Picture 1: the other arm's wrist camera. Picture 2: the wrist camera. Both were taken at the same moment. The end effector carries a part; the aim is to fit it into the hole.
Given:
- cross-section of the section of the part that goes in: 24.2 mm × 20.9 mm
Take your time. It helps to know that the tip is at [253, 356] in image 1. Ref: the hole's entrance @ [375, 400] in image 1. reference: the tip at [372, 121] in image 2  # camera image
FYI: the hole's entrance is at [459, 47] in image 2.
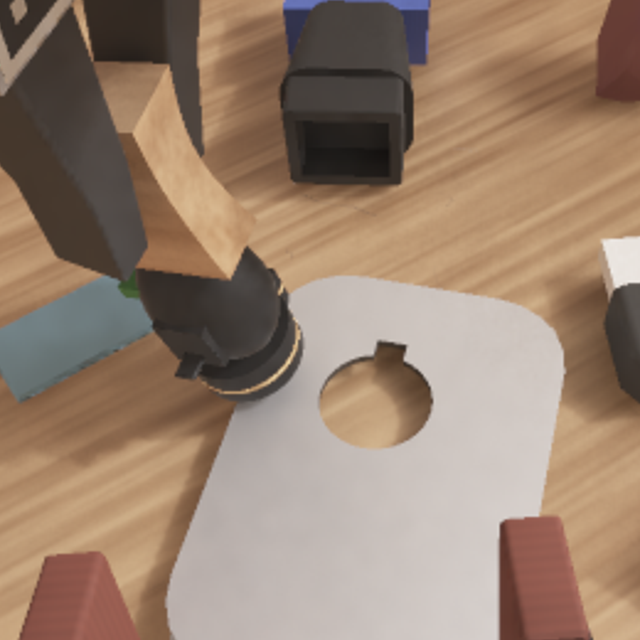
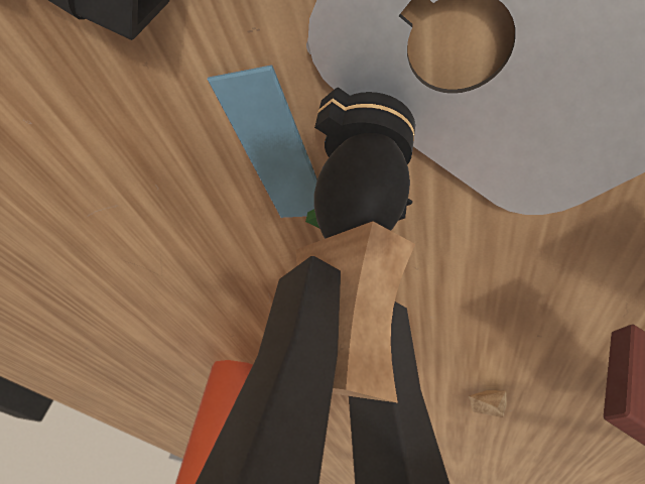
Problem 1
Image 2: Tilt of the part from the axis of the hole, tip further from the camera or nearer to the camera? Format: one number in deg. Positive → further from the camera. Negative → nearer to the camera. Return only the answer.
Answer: -14.0
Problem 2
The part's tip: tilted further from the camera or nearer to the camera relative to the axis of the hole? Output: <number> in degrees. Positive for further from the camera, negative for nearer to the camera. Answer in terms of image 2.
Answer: -14.0
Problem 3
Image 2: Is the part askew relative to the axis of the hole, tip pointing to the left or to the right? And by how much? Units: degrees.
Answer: 1.5 degrees right
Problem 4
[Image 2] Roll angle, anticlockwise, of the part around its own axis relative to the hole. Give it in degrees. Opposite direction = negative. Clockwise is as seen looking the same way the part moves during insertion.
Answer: -6.2
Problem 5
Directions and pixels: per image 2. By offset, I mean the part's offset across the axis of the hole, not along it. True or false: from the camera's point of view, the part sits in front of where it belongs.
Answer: False
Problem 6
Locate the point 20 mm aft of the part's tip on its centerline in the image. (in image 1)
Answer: [208, 293]
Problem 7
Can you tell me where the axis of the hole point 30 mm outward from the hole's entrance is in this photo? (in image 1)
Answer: [369, 291]
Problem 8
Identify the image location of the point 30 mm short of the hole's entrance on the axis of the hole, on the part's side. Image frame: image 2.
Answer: [461, 138]
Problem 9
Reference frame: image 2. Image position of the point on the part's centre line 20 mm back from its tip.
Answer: [360, 191]
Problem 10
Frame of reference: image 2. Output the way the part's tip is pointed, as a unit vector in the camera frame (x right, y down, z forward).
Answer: [0.19, -0.91, 0.38]
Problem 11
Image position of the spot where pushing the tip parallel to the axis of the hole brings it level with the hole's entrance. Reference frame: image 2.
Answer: [373, 115]
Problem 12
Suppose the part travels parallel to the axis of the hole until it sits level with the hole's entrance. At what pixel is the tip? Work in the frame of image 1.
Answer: [255, 364]
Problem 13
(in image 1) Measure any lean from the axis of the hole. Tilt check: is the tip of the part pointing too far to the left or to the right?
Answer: right
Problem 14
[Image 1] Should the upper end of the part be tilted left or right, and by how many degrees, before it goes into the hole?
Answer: Right, 13.9 degrees
